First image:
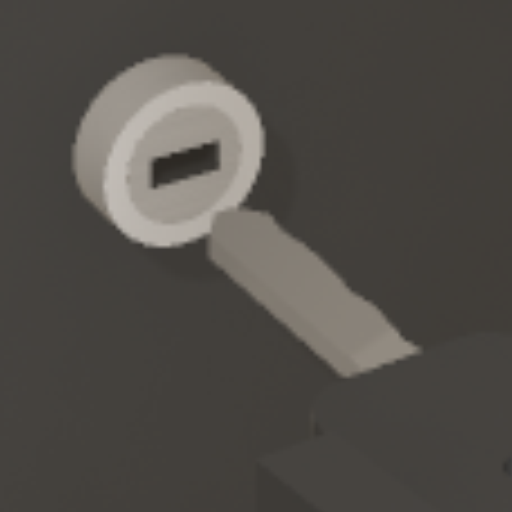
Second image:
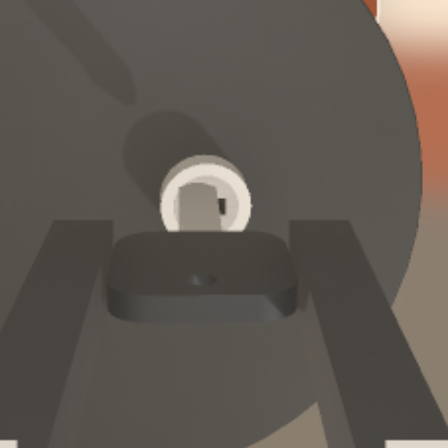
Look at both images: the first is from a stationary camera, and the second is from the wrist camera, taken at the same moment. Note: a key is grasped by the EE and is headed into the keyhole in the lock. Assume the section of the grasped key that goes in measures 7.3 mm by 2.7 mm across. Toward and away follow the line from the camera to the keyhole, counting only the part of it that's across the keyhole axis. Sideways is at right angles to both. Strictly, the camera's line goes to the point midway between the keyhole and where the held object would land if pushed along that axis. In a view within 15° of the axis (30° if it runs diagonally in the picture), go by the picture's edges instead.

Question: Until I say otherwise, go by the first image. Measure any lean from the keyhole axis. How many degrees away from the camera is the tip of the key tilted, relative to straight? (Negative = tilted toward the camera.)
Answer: -5°

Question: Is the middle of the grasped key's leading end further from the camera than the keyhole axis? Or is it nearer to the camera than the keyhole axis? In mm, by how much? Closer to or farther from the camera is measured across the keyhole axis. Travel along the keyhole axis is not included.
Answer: Further, 5.4 mm

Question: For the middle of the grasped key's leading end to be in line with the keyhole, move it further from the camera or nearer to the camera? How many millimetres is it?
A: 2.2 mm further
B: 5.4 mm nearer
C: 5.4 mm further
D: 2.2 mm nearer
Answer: B

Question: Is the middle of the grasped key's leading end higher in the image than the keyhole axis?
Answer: No

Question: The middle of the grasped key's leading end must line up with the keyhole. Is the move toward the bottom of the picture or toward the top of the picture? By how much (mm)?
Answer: Up, 1.7 mm

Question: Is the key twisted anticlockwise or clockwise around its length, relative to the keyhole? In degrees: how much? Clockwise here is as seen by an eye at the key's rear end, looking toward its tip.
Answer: 0 degrees

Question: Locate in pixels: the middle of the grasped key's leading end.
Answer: [223, 221]

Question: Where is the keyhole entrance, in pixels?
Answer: [184, 164]

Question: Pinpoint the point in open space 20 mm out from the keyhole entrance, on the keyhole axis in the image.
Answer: [284, 251]

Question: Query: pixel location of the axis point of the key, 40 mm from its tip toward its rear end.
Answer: [449, 419]

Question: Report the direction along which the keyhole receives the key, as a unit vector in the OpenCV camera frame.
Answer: [-0.54, -0.41, 0.73]

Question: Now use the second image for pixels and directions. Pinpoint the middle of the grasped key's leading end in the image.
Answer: [197, 189]

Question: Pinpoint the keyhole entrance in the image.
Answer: [206, 207]

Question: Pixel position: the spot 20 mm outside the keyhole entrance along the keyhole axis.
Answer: [214, 245]

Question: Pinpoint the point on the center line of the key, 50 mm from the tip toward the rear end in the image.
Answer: [202, 287]

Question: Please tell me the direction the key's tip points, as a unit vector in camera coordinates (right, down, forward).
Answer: [-0.02, -0.14, 0.99]

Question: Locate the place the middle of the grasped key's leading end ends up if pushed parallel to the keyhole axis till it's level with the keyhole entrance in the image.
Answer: [195, 182]

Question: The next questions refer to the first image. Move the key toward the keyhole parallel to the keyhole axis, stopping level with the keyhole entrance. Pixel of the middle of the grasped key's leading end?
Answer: [203, 203]

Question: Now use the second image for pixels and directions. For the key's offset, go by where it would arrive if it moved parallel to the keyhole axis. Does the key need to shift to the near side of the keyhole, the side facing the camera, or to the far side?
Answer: far
